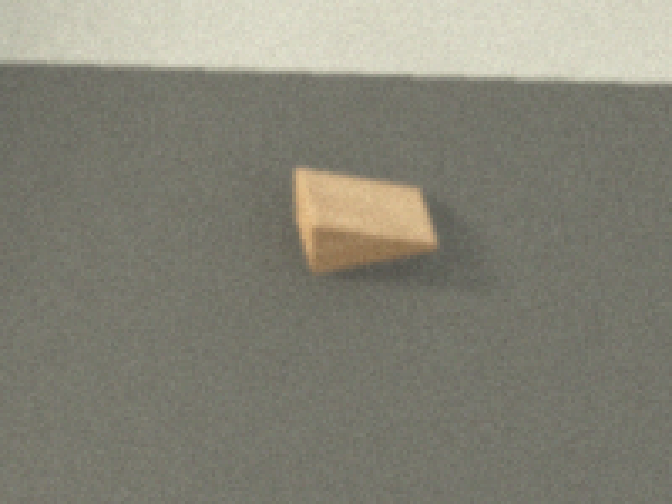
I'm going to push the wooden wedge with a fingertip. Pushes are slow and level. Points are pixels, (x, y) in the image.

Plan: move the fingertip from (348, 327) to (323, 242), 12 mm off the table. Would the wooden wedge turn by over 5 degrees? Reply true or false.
true

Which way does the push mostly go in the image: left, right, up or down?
up
